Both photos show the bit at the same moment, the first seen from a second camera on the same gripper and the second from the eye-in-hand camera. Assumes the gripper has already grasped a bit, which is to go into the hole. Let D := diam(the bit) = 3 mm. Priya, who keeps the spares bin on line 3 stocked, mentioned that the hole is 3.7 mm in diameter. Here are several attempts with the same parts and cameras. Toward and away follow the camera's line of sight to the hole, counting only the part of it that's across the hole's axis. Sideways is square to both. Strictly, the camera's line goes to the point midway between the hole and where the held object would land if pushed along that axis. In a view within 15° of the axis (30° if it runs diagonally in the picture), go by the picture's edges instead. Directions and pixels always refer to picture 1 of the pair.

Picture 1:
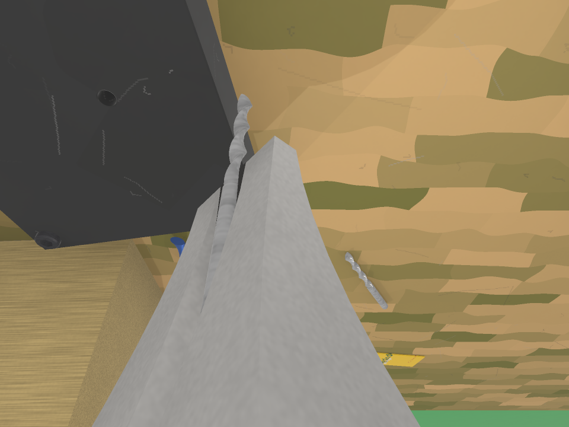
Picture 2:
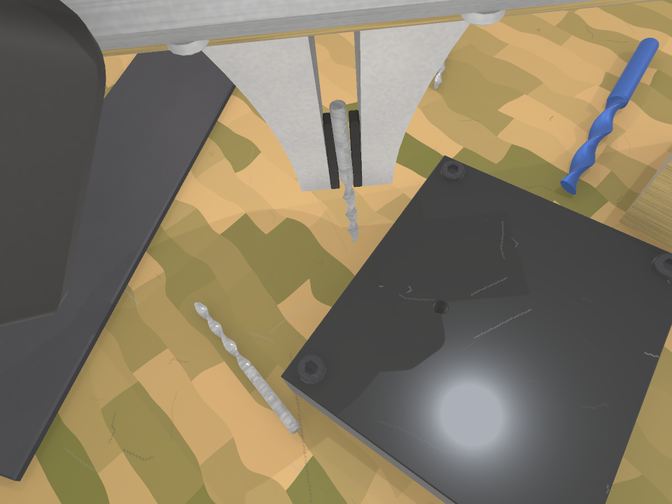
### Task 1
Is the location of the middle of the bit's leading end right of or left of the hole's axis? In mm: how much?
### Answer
right, 25.5 mm

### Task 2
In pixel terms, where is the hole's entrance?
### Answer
(106, 98)

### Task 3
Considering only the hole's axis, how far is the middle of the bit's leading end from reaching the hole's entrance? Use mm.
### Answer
2.5 mm

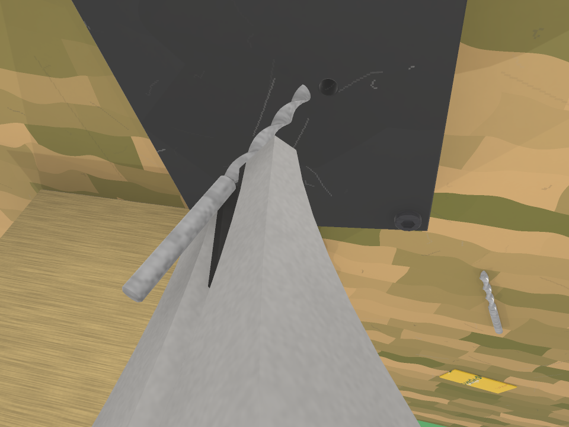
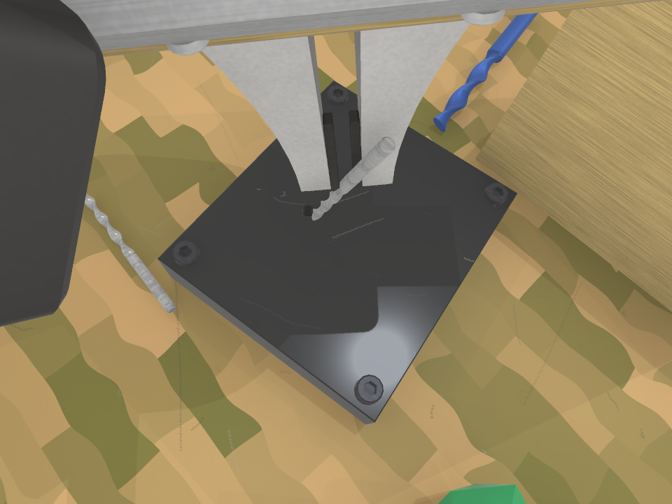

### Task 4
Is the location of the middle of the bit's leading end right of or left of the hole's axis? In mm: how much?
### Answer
left, 4.0 mm

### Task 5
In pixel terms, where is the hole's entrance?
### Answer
(328, 88)

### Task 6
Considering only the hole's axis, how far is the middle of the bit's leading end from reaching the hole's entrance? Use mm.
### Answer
4.1 mm

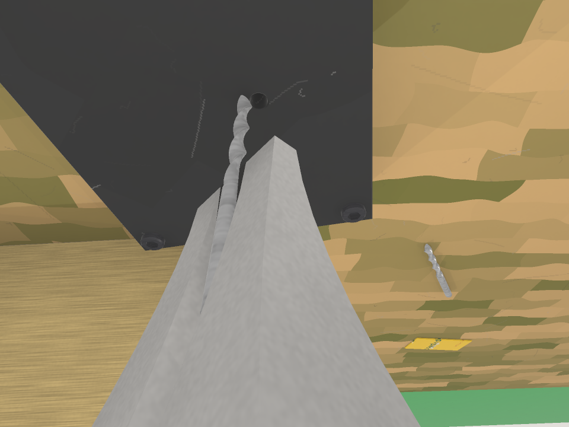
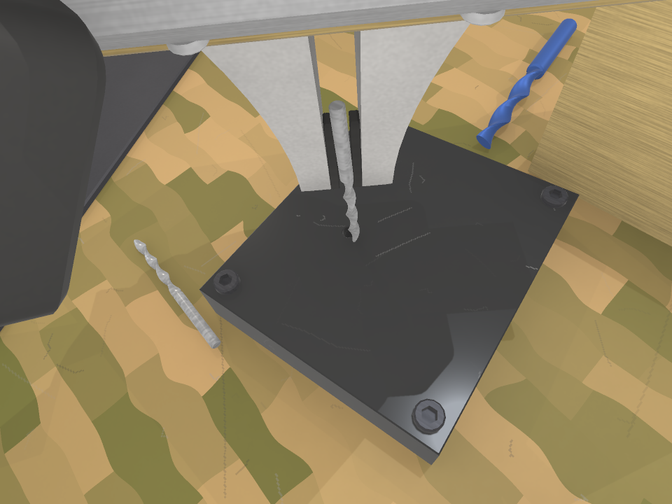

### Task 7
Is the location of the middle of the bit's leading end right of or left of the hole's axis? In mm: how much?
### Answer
left, 2.7 mm

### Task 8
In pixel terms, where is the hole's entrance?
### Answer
(258, 101)

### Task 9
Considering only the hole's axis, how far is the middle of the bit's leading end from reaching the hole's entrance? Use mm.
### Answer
0.3 mm
